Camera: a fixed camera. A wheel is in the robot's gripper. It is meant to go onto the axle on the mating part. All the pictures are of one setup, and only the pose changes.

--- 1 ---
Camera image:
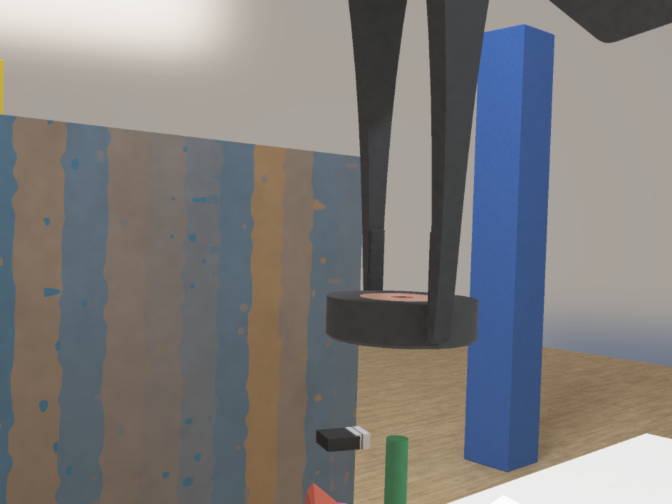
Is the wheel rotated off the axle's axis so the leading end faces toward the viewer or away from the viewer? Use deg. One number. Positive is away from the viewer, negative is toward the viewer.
0

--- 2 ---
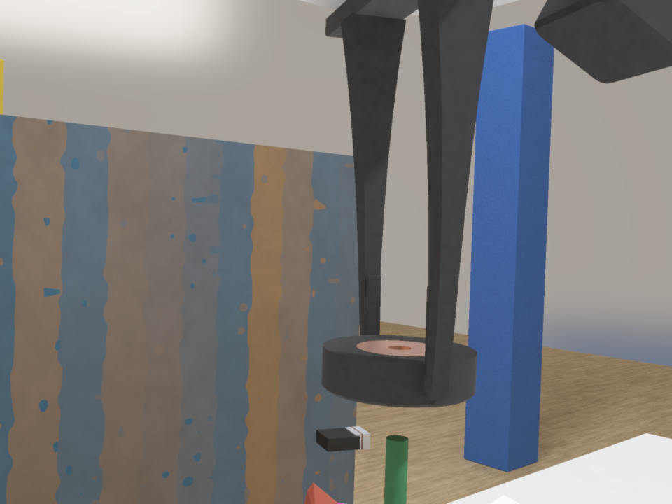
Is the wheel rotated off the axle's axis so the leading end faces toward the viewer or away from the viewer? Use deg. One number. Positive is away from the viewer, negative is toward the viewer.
1

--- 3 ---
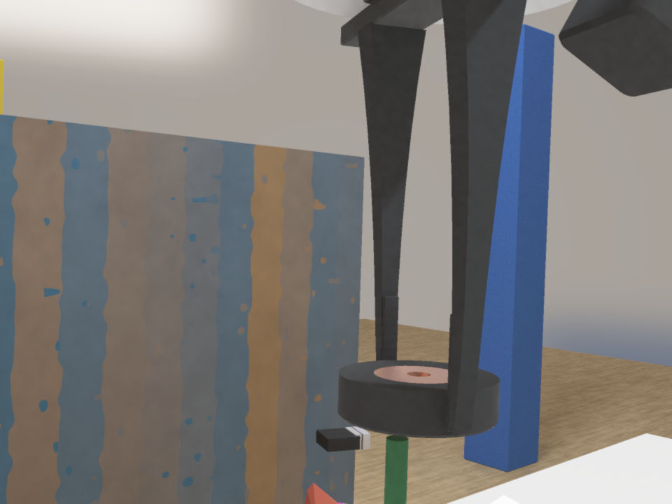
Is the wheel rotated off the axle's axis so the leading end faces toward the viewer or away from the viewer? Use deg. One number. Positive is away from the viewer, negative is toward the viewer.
0
